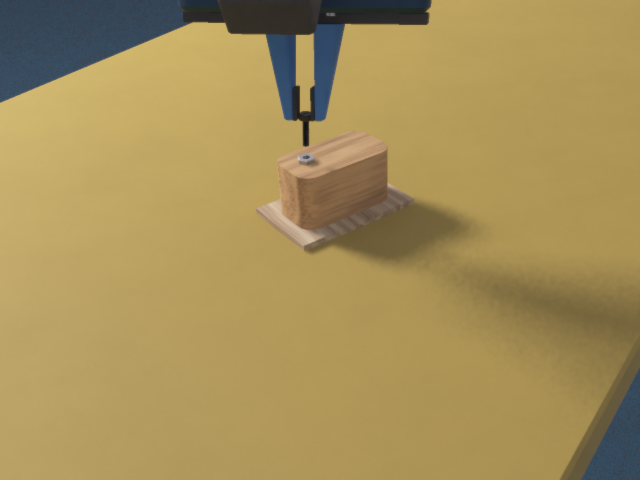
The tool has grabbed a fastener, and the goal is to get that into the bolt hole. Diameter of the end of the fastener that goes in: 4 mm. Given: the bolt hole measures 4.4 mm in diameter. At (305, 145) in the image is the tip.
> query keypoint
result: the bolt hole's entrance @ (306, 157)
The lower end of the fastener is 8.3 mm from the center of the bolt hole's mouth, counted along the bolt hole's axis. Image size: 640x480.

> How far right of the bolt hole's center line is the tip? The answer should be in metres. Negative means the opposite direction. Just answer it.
+0.0002
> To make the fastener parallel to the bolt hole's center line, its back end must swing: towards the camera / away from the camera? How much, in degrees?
0 degrees
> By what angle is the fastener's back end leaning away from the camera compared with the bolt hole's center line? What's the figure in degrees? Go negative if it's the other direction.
0
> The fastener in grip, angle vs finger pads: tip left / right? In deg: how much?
left, 3 degrees
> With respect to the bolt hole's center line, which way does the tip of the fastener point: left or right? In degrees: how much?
left, 3 degrees
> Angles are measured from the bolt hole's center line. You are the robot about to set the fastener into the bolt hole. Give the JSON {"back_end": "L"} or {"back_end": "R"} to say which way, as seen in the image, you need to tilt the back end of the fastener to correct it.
{"back_end": "L"}
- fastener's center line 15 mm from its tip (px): (305, 121)
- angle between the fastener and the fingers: 15 degrees
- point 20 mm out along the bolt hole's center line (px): (304, 125)
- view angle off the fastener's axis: 63 degrees
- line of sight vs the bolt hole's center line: 63 degrees
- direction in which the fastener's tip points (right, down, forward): [-0.01, 0.83, 0.55]
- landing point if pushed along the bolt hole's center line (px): (306, 158)
